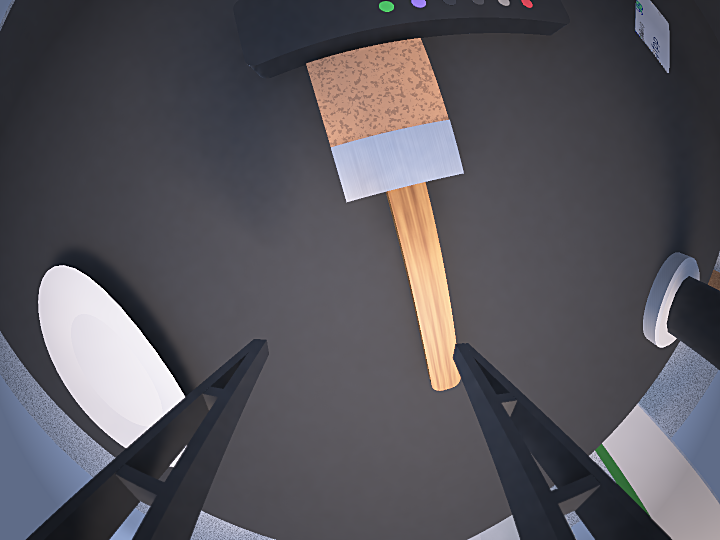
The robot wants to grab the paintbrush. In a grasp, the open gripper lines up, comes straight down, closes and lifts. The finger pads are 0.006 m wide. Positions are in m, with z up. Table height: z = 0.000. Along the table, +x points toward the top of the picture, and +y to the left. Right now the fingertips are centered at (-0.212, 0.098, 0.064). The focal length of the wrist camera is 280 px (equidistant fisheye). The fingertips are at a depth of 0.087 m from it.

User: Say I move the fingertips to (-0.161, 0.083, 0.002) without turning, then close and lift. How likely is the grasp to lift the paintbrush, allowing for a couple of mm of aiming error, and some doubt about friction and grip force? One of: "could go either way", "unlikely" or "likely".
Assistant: likely

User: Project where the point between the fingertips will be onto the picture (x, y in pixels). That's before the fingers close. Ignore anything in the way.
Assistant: (392, 184)
